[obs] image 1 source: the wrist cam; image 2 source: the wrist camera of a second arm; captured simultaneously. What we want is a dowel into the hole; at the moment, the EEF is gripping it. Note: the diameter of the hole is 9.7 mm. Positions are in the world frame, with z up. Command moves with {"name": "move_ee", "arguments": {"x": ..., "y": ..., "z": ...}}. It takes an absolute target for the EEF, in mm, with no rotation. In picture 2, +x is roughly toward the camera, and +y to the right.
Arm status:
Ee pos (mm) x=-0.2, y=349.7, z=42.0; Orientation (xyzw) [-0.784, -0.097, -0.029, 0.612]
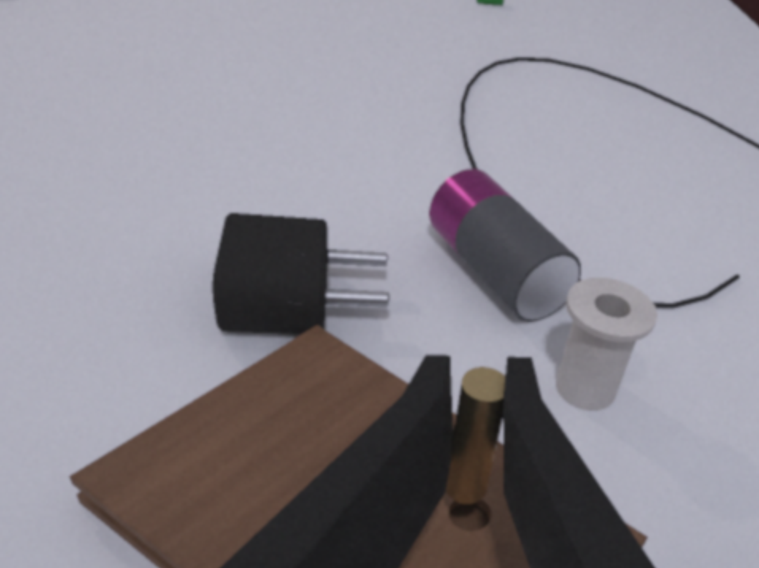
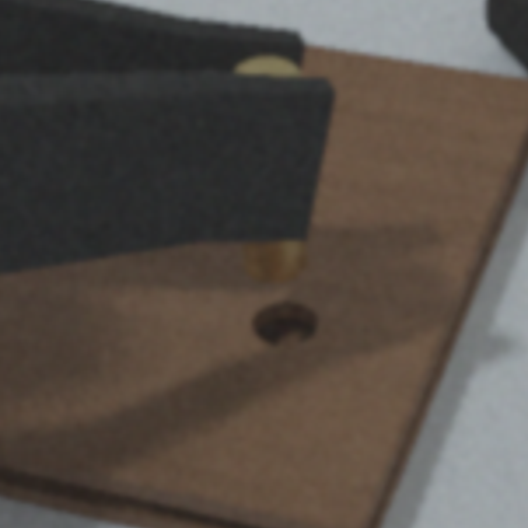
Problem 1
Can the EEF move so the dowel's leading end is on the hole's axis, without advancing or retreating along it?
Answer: {"name": "move_ee", "arguments": {"x": 1.8, "y": 350.5, "z": 42.0}}
